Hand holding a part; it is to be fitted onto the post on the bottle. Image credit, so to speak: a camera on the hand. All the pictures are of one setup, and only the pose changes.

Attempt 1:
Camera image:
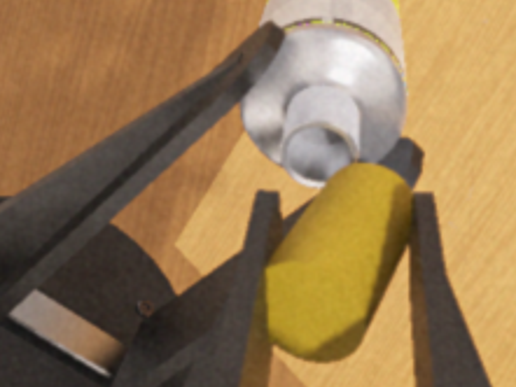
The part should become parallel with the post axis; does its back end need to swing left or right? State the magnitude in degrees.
18 degrees right
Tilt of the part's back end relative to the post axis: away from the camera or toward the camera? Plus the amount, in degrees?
1 degree toward
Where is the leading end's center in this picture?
[370, 207]
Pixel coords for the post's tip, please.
[319, 155]
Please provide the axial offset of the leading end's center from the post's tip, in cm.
0.52

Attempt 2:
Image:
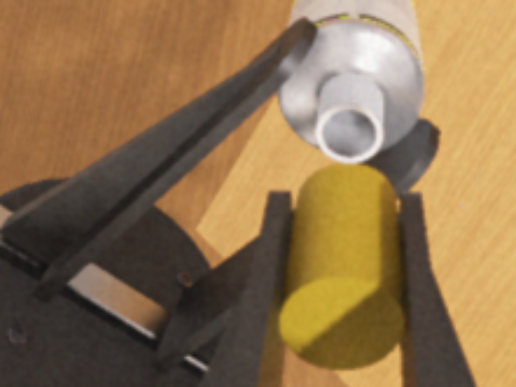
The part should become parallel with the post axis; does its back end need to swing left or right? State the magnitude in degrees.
0 degrees
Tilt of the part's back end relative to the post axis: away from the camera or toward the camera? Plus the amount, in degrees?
0 degrees
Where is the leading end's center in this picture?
[346, 205]
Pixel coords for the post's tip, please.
[349, 134]
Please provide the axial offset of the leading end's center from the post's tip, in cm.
2.49

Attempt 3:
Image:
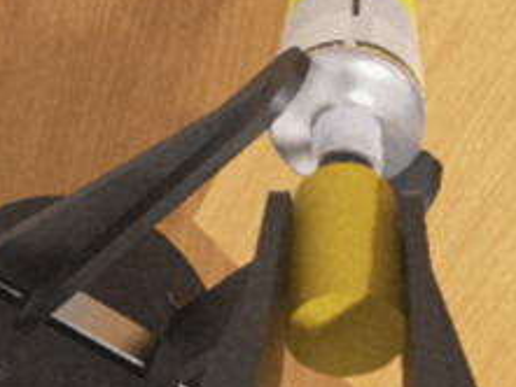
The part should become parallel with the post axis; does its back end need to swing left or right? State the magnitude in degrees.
2 degrees left
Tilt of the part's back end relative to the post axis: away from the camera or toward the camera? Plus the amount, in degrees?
2 degrees away
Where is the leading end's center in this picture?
[343, 203]
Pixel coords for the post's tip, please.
[345, 176]
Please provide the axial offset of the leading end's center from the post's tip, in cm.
1.07

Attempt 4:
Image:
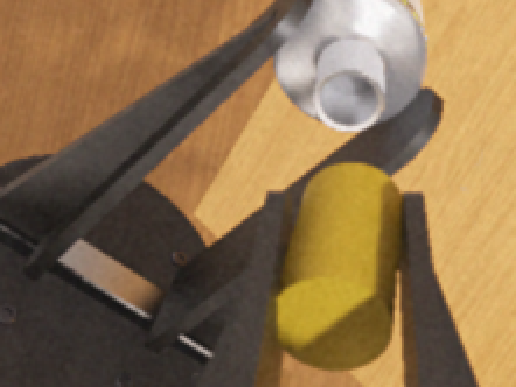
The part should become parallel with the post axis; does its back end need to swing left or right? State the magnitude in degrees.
5 degrees right
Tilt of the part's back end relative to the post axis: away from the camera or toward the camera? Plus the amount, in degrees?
0 degrees
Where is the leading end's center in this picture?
[353, 204]
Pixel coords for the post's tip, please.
[348, 101]
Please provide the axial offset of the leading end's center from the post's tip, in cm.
2.17

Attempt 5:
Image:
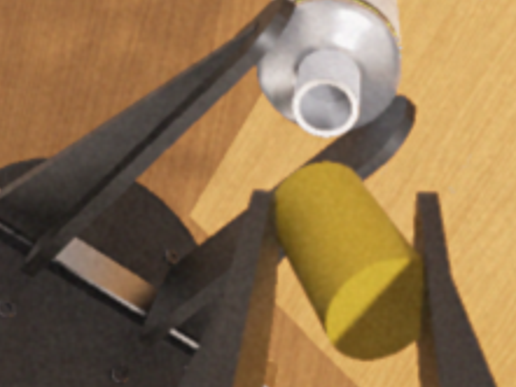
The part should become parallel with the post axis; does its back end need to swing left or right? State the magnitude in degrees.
21 degrees left
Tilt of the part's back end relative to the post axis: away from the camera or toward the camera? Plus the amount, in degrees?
5 degrees toward
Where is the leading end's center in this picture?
[317, 206]
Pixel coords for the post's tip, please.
[325, 108]
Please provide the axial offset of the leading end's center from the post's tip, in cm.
3.13

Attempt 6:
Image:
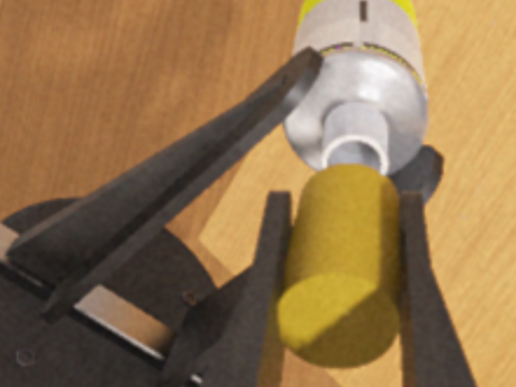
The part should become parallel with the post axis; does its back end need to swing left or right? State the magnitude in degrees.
2 degrees right
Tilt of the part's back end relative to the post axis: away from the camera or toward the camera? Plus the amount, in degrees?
1 degree toward
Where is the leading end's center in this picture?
[349, 205]
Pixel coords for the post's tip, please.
[354, 163]
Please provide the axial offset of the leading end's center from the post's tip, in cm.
2.37

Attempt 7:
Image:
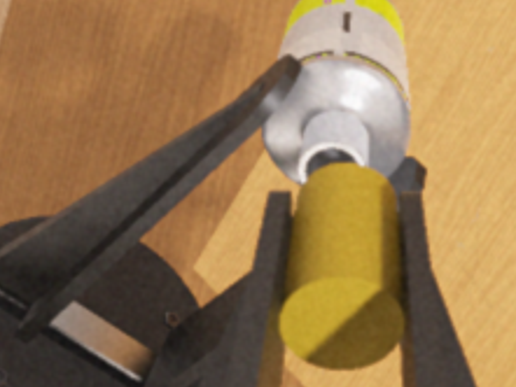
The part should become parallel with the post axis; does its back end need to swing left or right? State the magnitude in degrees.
1 degree left
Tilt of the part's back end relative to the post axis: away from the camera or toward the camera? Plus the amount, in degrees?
3 degrees away
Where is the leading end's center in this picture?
[346, 205]
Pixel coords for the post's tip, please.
[332, 172]
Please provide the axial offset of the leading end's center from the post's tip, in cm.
1.93

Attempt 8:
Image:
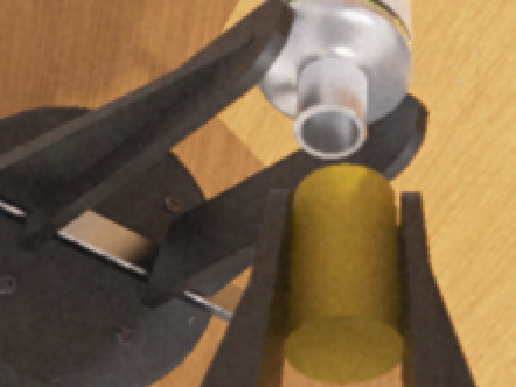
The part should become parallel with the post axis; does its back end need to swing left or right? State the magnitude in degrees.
1 degree left
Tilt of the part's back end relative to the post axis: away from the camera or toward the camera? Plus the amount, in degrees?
2 degrees toward
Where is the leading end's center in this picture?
[345, 200]
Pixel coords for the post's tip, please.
[329, 132]
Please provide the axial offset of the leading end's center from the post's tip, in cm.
1.67
